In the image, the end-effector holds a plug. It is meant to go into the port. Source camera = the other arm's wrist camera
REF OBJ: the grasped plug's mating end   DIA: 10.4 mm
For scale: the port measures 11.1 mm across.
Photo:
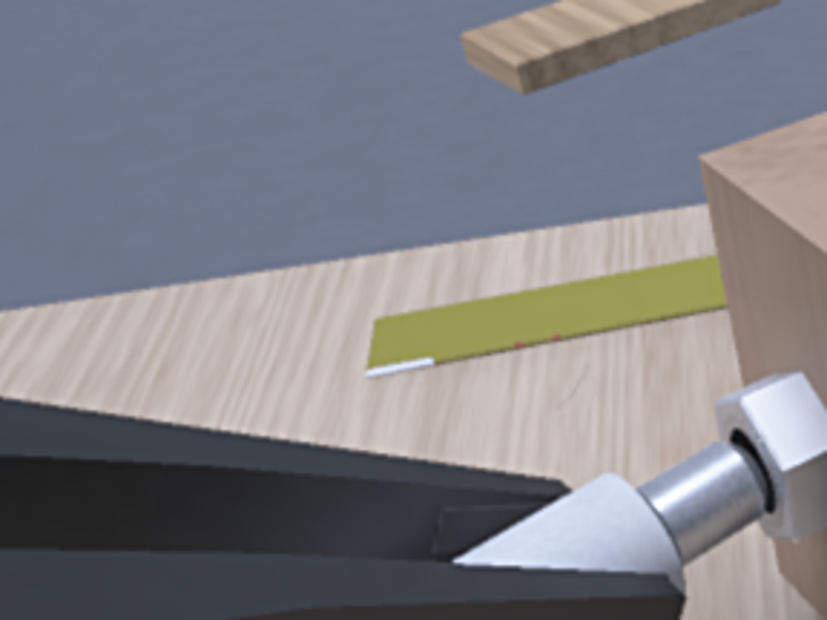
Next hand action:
Tilt the plug's back end 6° up in the image and 4° away from the camera, pivoting on its tip. Then push it straight in.
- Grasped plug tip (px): [748, 473]
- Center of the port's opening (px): [753, 471]
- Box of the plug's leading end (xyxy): [729, 446, 767, 500]
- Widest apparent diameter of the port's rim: 94 px
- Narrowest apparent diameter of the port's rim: 29 px
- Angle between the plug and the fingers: 31°
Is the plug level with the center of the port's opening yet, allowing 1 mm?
Yes
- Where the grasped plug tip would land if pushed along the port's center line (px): [753, 470]
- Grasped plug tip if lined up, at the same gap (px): [748, 473]
